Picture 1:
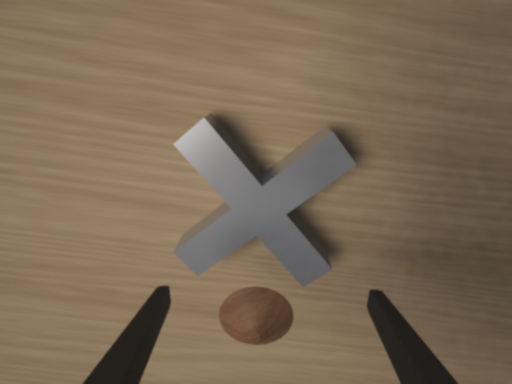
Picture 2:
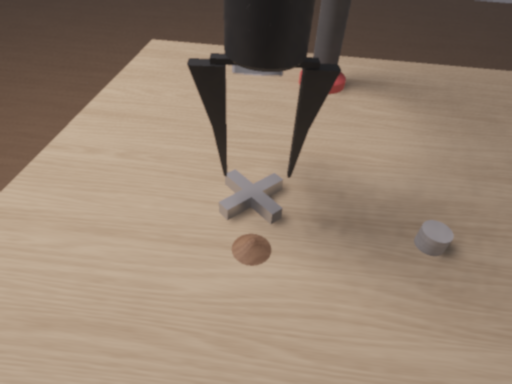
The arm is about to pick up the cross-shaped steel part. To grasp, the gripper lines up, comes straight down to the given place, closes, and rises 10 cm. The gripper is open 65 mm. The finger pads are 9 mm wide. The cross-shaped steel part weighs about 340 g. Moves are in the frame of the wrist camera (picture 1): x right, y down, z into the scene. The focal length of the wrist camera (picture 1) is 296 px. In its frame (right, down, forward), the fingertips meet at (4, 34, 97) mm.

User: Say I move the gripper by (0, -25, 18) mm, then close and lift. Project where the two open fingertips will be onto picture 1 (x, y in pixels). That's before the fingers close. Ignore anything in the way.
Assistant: (182, 214) and (349, 216)

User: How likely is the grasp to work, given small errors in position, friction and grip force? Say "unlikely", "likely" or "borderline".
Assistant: unlikely

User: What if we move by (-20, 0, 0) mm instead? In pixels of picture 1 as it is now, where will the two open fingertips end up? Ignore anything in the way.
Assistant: (108, 294) and (305, 298)

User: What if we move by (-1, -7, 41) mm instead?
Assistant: (192, 249) and (332, 251)

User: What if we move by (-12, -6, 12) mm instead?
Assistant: (148, 266) and (324, 269)

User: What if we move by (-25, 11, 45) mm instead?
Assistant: (145, 284) and (280, 286)

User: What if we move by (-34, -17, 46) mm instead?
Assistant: (127, 226) and (261, 228)

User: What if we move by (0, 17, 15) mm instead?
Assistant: (181, 326) and (353, 330)
